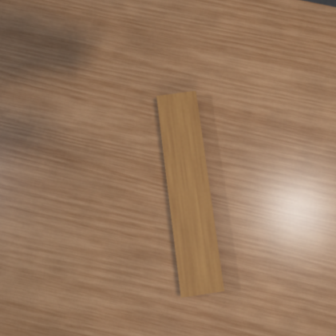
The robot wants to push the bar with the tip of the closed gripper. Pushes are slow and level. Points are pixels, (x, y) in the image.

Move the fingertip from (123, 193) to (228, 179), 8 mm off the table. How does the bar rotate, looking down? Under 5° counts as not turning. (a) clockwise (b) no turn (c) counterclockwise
a
